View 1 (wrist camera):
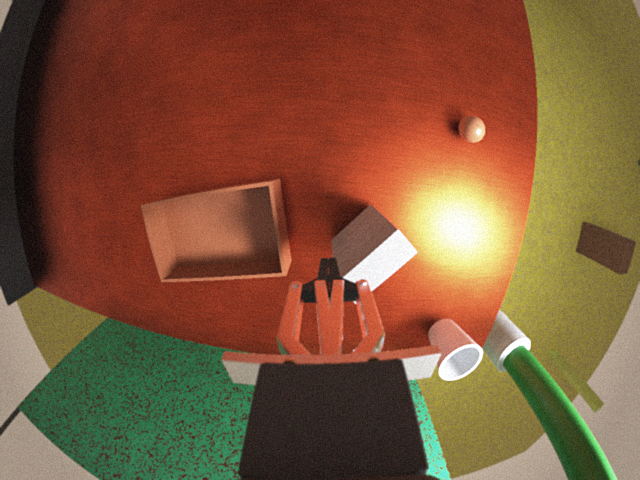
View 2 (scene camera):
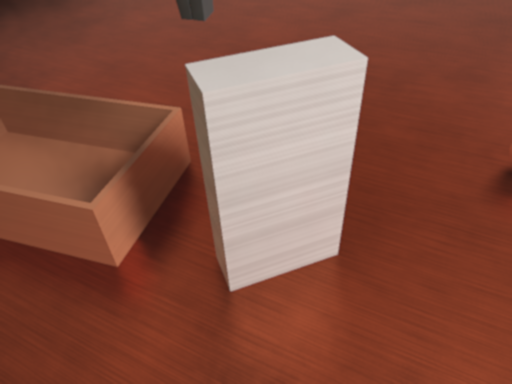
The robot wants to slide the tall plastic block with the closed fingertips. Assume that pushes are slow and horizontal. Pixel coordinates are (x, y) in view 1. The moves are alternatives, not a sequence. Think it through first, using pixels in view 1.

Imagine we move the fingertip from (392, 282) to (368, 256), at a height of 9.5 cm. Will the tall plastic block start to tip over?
Center of mass: (365, 244)
The push is 9.5 cm up, and the edge of the base is 1.3 cm past the center of mass.
Tipping takes table friction over about 0.1, and most tables have more.
Answer: Yes

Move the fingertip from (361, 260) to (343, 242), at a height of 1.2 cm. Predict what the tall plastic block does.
Center of mass: (365, 244)
Looking along the push, its line passes 2.2 cm left of the center of mass.
Pushing on the left turns it clockwise.
Answer: It slides, and turns clockwise by about 35° (seen from above).
